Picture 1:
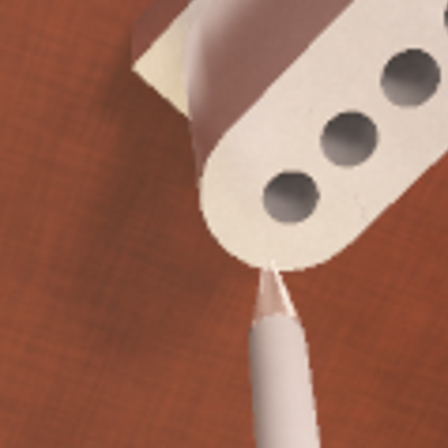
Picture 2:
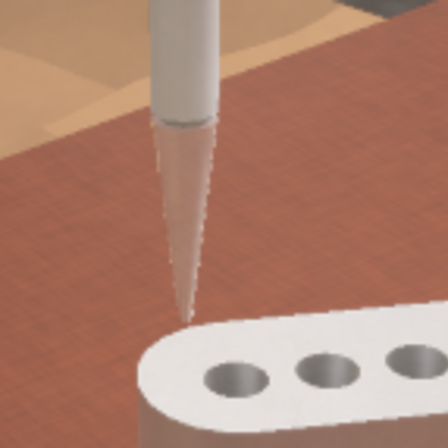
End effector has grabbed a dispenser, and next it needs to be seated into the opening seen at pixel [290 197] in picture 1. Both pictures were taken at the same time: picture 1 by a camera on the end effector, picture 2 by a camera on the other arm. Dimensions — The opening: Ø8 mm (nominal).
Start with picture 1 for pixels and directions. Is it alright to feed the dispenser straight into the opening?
No. Swing the dispenser's back end 2° right and 3° away from the camera, pivoting on its tip. Move the dispenser 4.9 mm right and 4.3 mm towards the camera. Then push it straight in.
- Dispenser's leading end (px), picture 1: (268,263)
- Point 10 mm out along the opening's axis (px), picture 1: (298,228)
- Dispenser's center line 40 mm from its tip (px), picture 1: (283,403)
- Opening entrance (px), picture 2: (236,379)
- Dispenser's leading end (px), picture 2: (185,318)
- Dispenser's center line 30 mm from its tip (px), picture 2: (184,48)
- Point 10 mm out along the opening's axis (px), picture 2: (238,304)
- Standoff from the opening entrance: 9.3 mm
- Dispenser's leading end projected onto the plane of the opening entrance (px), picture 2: (184,388)
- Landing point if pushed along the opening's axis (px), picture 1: (262,233)
